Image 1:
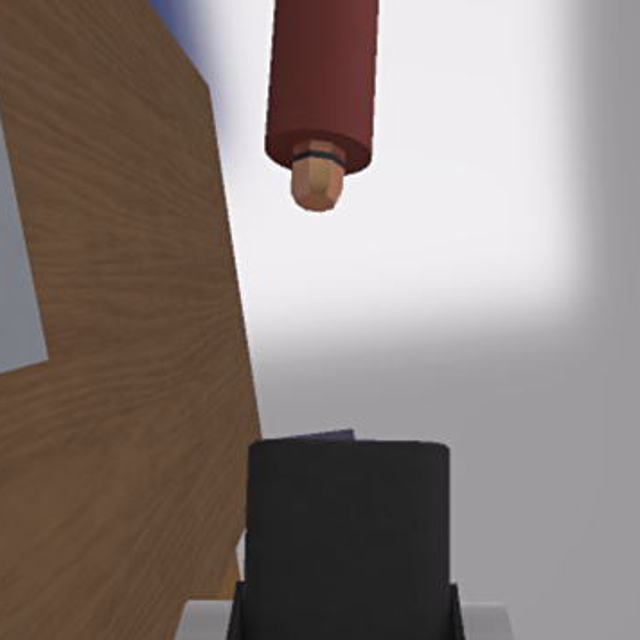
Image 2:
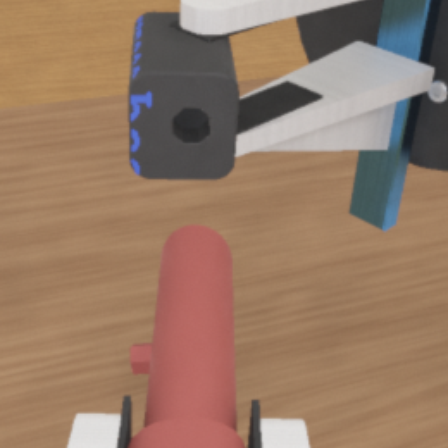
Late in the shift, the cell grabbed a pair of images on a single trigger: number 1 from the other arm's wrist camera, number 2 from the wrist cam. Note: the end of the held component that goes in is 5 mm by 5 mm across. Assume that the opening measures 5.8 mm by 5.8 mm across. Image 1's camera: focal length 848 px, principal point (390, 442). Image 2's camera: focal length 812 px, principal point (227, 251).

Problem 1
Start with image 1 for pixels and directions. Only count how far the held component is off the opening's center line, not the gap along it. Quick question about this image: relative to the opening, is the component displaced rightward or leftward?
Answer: It's displaced leftward.
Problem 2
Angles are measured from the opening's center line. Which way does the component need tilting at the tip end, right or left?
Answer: Right
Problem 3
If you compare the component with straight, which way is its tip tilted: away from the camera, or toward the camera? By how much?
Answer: Toward the camera, 3.1 degrees
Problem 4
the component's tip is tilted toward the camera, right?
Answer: yes
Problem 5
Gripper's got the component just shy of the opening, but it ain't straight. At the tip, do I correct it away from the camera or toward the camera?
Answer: Away
